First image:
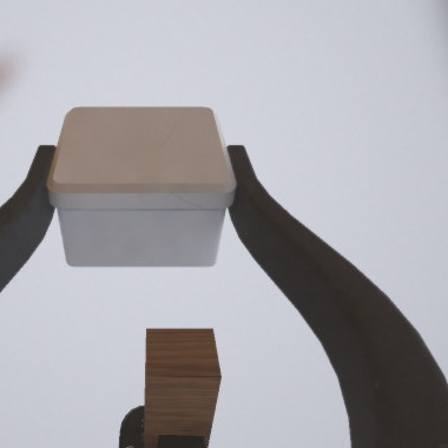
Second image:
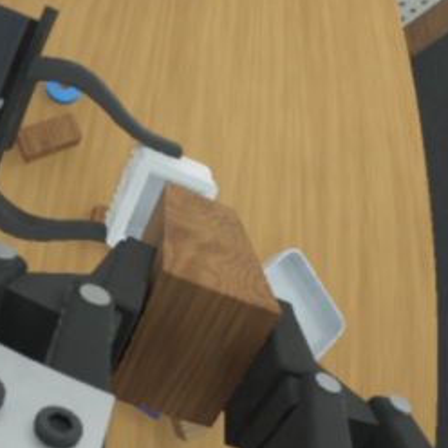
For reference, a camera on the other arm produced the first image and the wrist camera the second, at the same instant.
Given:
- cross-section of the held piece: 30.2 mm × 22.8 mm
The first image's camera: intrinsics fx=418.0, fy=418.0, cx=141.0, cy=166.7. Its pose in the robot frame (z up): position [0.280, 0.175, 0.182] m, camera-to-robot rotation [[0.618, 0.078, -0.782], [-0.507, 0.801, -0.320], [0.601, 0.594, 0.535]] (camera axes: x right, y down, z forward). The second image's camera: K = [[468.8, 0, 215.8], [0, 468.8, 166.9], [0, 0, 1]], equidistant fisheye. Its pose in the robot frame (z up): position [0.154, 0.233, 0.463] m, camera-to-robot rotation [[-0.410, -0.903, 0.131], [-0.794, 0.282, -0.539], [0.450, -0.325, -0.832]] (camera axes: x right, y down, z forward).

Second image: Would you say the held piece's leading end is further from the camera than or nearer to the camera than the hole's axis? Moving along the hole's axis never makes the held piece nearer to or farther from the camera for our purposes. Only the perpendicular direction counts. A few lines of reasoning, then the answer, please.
The second image: tip at (181,238), hole at (161,216)
The first image: tip at (181,350), hole at (141,220)
Let g be the gap along the axis, d the offset away from the second image's camera, and s the offset to the right in the second image
s ≈ 4.8 mm
In the second image it looks 8.0 mm out along the axis: 0.35 g + 0.94 d - 0.03 s = 8.0
In the first image it looks 54.9 mm out along the axis: 0.7 g - 0.43 d - 0.57 s = 54.9
Solving: g = 71.3 mm, d = -17.9 mm
So: nearer
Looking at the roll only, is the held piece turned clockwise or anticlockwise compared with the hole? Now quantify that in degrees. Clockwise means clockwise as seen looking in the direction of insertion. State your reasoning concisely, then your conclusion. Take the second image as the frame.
Across its tip, its midline runs from (146,224) to (214,251)
Matched to the hole, that would run from (146,224) to (214,251)
So it's rolled about 0°
So: 0 deg
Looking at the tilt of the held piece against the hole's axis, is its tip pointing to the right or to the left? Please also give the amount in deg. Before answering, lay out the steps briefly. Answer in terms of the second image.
Tip at (181,238)
50 mm back along its center line: (186,323)
If it were straight, that would be at (210,329)
The difference has a component of 21.2 px to the left
At about 4.81 px/mm, that's 21.2 / 4.81 = 4.4 mm
Its back end leans asin(4.4 / 50) = 5° that way, so its tip points to the right
So: 5 deg right
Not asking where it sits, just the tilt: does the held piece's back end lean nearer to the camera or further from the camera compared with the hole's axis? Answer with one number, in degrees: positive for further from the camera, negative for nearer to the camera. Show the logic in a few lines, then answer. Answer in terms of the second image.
If it were straight, the held piece would be seen about 24° from end-on
It's seen about 21° from end-on
Its back end leans 24 - 21 = 3° nearer to the camera, so its tip points further from the camera
So: -3
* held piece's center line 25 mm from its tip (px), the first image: (178,384)
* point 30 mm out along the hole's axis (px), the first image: (141,276)
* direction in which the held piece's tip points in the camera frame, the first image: [0.01, -0.85, -0.53]
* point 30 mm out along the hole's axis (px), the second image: (167,241)
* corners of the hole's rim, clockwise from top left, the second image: (149,173), (201,194), (173,255), (122,237)
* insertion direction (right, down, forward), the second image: [-0.19, -0.24, 0.95]
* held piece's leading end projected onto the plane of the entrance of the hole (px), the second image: (162,176)
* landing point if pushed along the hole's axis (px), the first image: (195,236)
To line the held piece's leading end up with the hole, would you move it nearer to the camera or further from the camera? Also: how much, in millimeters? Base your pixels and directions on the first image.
5.5 mm further
